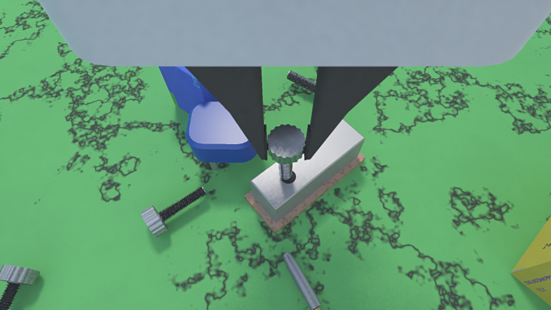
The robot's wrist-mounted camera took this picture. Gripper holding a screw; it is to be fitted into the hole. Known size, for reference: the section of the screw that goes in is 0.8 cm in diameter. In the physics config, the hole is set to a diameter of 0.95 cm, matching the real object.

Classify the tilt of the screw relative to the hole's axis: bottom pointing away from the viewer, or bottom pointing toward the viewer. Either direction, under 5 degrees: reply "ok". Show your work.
If it were straight, the screw would be seen about 26° from end-on
It's seen about 24° from end-on
Its rear end leans 26 - 24 = 2° toward the viewer, so its bottom points away from the viewer
So: ok

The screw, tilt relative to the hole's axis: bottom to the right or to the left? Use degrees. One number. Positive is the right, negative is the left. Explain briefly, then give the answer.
Bottom at (285,173)
30 mm back along its center line: (286,149)
If it were straight, that would be at (286,148)
The difference has a component of 0.4 px to the left
At about 1.94 px/mm, that's 0.4 / 1.94 = 0.2 mm
Its rear end leans asin(0.2 / 30) = 0° that way
So: 0

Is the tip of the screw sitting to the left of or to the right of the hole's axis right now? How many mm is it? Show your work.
Bottom at (285,173), hole at (288,176)
Gap along the axis ≈ 3.3 mm
Pushed straight in, it lands at (285,176)
Its miss has a component of 2.9 px to the left
Scale that way ≈ 1.66 px/mm
Offset = 2.9 / 1.66 = 1.7 mm
So: left, 1.7 mm
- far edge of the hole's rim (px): (288,169)
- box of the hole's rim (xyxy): [280, 169, 296, 183]
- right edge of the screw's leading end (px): (291,174)
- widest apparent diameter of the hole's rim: 16 px
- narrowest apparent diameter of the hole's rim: 14 px
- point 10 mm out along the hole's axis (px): (288,168)
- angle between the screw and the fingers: 4 degrees
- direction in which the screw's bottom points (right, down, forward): [0.02, 0.46, 0.89]
